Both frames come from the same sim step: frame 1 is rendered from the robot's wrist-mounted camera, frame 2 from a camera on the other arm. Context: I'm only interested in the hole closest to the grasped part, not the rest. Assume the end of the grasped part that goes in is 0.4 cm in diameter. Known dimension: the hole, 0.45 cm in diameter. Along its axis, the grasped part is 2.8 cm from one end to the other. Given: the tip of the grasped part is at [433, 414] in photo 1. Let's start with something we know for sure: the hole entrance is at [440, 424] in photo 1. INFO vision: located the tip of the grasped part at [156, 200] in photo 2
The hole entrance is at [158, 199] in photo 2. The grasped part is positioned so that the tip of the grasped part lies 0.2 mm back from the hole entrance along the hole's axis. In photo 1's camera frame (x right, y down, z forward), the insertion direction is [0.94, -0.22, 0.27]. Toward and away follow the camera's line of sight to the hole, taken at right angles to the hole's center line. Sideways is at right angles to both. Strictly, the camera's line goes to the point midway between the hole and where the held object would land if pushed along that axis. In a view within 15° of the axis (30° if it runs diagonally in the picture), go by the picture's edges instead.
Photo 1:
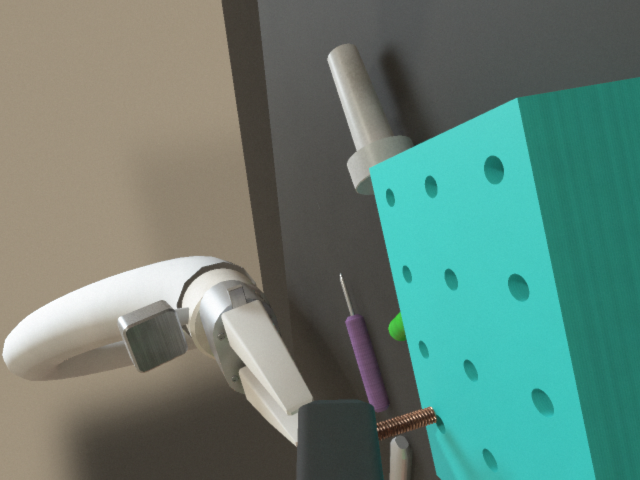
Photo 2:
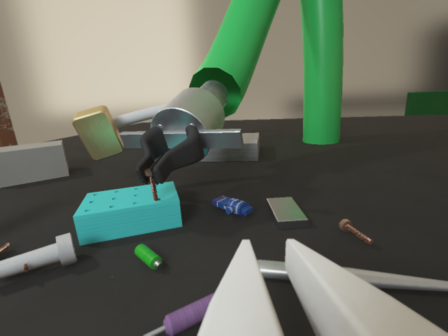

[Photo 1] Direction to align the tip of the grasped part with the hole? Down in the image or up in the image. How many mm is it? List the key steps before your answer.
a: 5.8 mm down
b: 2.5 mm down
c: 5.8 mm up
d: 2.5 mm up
Tip at [433, 414], hole at [440, 424]
Gap along the axis ≈ 0.2 mm
Pushed straight in, it lands at [433, 414]
Its miss has a component of 11.6 px up in the image
Scale that way ≈ 4.58 px/mm
Offset = 11.6 / 4.58 = 2.5 mm
Answer: b

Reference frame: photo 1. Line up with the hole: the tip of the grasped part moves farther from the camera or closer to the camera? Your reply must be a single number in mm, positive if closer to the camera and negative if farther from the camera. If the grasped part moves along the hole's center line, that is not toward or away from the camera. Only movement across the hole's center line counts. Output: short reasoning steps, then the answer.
Photo 1: tip at [433, 414], hole at [440, 424]
Photo 2: tip at [156, 200], hole at [158, 199]
Let g be the gap along the axis, d the offset away from photo 1's camera, and s the offset downward in photo 1
s ≈ -2.5 mm
In photo 1 it looks 0.6 mm out along the axis: 0.92 g + 0.38 d = 0.6
In photo 2 it looks -0.5 mm out along the axis: 0.93 g - 0.32 d + 0.18 s = -0.5
Solving: g = 0.3 mm, d = 0.9 mm
Answer: 0.9

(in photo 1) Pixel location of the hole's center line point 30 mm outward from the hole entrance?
[323, 469]

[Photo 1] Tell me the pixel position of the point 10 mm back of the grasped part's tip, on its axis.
[395, 426]

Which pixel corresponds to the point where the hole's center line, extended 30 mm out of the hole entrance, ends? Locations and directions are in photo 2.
[153, 165]

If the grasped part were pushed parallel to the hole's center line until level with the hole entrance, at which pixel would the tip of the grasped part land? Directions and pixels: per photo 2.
[156, 200]
